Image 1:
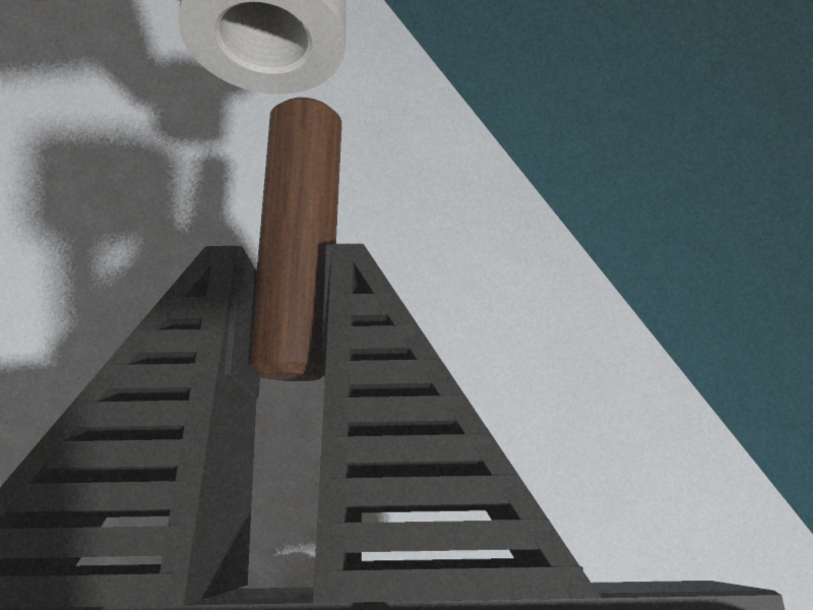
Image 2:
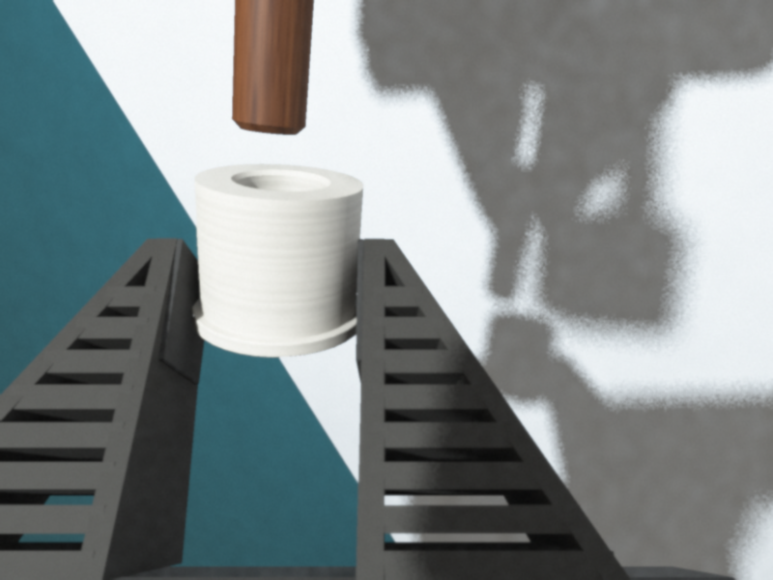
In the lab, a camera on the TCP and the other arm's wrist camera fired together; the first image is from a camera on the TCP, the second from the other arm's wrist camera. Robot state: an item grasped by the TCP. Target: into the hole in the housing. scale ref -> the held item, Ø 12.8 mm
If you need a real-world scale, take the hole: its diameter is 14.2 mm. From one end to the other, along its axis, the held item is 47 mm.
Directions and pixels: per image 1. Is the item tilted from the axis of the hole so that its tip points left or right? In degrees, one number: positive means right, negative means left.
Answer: 0.8
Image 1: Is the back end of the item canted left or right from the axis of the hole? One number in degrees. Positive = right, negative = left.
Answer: -0.8
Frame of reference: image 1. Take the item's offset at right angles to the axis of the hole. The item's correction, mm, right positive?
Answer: -7.8 mm
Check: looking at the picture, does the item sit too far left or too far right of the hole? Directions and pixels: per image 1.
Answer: Too far right
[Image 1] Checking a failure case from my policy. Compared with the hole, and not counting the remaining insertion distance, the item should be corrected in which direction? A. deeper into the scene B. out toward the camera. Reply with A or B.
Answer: B
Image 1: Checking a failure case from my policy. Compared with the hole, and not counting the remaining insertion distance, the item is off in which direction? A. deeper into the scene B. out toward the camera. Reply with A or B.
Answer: A
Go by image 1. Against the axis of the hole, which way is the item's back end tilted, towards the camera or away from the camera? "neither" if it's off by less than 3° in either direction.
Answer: away
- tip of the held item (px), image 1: (306, 113)
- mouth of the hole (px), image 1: (264, 40)
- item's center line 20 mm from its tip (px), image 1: (299, 216)
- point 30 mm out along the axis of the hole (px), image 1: (251, 203)
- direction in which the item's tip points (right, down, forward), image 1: [0.01, -0.97, 0.26]
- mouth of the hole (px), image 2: (281, 179)
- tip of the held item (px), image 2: (268, 131)
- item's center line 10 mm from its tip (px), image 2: (271, 70)
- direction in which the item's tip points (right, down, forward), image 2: [-0.12, 0.94, 0.33]
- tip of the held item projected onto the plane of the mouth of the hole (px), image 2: (269, 164)
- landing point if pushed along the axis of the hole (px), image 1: (307, 87)
